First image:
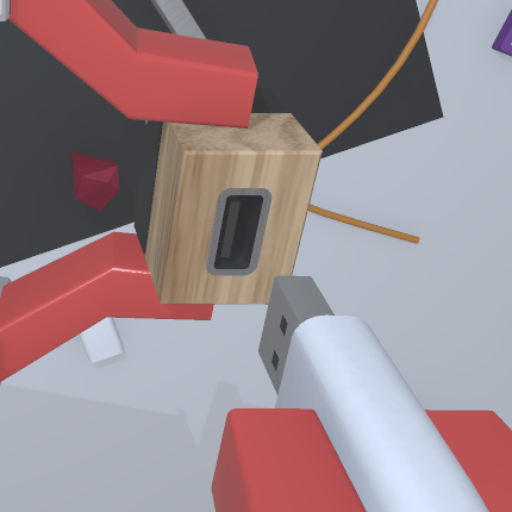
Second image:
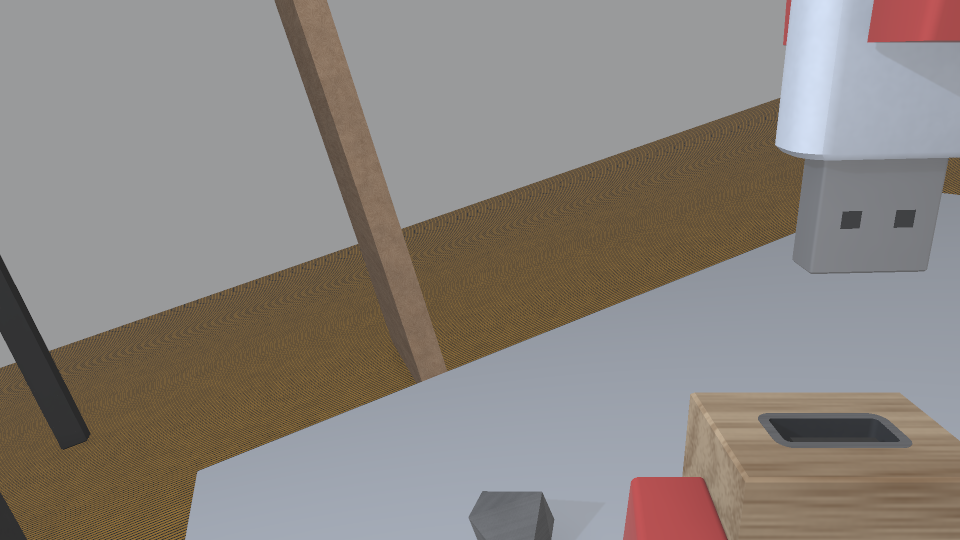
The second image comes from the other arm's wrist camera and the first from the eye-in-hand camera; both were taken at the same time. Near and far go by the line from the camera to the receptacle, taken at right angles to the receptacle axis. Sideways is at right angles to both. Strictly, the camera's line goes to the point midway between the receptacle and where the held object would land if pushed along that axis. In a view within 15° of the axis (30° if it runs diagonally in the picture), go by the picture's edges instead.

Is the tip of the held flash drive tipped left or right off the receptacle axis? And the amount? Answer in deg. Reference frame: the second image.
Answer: right, 0.2°
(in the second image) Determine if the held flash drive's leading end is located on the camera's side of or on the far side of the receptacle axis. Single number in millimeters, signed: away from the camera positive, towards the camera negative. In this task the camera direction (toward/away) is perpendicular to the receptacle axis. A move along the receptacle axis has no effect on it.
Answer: 0
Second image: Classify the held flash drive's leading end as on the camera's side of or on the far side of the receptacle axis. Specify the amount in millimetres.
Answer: 0 mm
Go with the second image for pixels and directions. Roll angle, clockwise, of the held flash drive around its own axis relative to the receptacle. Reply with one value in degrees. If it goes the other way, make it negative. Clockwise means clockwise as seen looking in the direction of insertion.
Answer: 0.0
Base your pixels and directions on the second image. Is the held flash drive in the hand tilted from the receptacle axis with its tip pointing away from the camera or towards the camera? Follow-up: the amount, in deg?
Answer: away, 2.3°
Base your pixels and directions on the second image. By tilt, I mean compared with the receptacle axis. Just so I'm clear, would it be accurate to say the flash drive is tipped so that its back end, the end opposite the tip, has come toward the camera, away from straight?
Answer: Yes
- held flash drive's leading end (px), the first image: [283, 314]
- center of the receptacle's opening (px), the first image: [238, 233]
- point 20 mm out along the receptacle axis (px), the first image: [285, 319]
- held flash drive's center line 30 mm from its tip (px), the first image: [384, 509]
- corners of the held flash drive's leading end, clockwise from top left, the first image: [274, 274], [311, 275], [292, 352], [257, 351]
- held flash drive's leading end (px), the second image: [857, 266]
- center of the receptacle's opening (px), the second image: [832, 429]
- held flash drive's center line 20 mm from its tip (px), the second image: [889, 68]
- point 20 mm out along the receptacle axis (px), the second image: [860, 259]
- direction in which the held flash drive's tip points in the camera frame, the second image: [0.02, 0.95, 0.32]
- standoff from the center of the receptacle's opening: 19 mm
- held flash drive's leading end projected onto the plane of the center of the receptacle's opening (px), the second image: [830, 430]
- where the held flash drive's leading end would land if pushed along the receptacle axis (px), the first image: [238, 231]
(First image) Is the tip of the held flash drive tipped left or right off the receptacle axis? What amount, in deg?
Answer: right, 0.9°
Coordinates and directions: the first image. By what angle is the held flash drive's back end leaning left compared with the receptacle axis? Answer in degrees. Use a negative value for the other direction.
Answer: 0.9
